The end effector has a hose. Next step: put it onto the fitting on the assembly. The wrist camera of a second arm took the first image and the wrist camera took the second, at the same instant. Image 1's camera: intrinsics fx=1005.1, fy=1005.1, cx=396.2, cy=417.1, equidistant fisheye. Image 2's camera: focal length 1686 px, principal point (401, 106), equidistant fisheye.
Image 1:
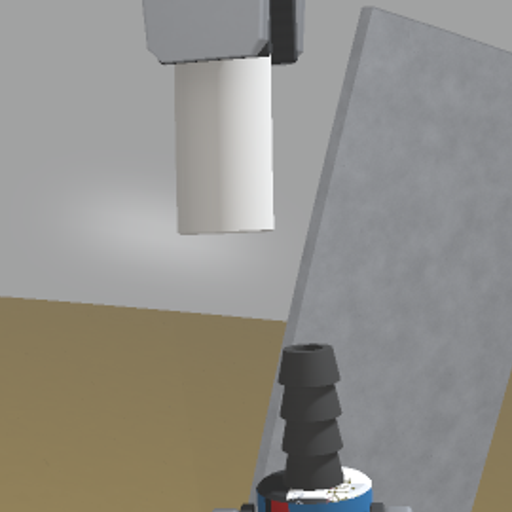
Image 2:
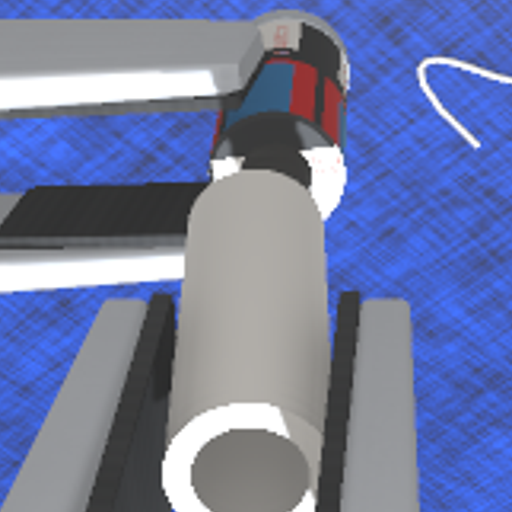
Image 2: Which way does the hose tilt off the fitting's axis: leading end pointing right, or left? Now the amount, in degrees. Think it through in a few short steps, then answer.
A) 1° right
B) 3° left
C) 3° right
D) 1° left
Leading end at (256, 229)
30 mm back along its center line: (251, 402)
If it were straight, that would be at (234, 402)
The difference has a component of 17.0 px right
At about 12.56 px/mm, that's 17.0 / 12.56 = 1.4 mm
Its tail end leans asin(1.4 / 30) = 3° that way, so its leading end points left
Answer: B
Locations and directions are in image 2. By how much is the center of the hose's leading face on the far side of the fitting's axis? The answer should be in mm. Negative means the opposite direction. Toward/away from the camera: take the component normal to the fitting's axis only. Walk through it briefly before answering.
Image 2: leading end at (256, 229), fitting at (267, 252)
Image 1: leading end at (225, 232), fitting at (307, 348)
Let g be the gap along the axis, d the offset away from image 2's camera, and s the offset to the right in image 2
s ≈ -1.4 mm
In image 2 it looks -2.0 mm out along the axis: 0.47 g + 0.88 d + 0.01 s = -2.0
In image 1 it looks 16.0 mm out along the axis: 0.98 g - 0.06 d + 0.16 s = 16.0
Solving: g = 15.9 mm, d = -10.7 mm
Answer: -10.7
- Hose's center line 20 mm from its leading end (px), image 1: (222, 85)
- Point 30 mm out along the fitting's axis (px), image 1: (300, 123)
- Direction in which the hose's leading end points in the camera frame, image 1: [0.02, 0.98, 0.20]
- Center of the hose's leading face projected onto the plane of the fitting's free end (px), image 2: (264, 160)
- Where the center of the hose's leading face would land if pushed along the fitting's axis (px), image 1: (231, 348)
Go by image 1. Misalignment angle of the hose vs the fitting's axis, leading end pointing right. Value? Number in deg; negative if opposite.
-1
